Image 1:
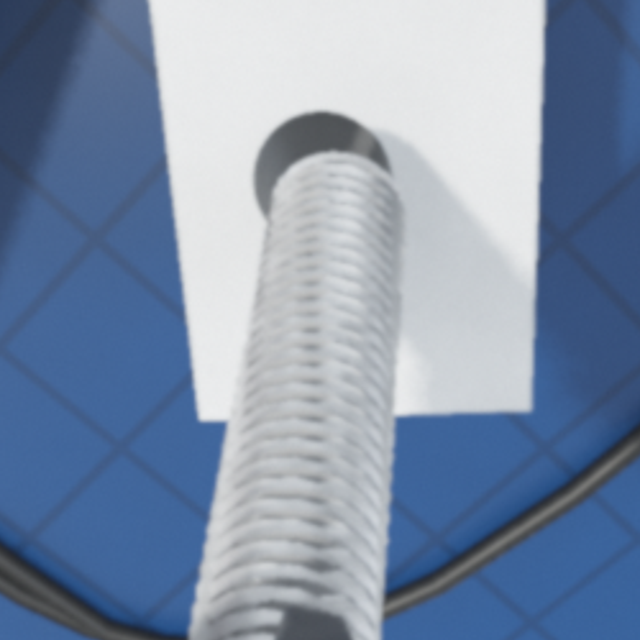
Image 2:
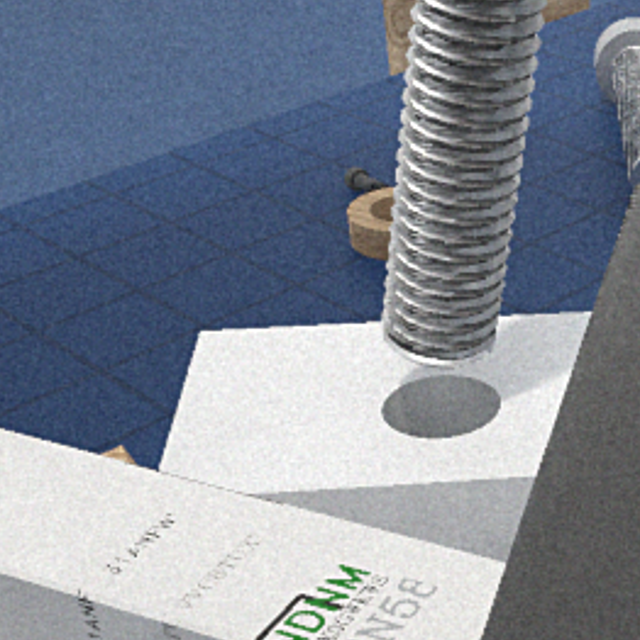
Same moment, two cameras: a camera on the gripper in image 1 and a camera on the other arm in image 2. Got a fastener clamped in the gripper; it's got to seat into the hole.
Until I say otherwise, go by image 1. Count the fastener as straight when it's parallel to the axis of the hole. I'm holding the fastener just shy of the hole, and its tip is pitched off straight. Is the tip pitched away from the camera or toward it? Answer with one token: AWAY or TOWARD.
TOWARD
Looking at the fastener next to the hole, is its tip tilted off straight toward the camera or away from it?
Its tip is tilted off toward the camera.
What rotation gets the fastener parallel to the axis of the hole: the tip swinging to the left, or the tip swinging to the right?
left
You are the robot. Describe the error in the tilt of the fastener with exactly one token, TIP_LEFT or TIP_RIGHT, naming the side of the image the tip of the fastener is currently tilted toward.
TIP_RIGHT
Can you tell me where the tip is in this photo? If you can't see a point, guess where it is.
[338, 214]
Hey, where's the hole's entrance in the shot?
[322, 183]
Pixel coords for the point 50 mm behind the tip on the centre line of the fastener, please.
[310, 438]
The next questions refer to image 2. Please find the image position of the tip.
[438, 338]
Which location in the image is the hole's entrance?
[441, 405]
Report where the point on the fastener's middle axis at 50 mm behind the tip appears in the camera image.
[471, 67]
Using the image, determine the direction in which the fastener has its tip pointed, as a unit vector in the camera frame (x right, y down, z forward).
[-0.20, 0.80, 0.56]
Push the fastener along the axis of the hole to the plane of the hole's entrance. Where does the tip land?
[443, 398]
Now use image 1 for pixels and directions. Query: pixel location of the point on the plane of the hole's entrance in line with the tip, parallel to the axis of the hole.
[339, 185]
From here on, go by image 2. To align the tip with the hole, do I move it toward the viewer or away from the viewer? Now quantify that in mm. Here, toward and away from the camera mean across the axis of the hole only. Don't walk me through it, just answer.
toward, 3 mm
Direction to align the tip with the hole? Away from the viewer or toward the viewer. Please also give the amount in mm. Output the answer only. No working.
toward, 3 mm
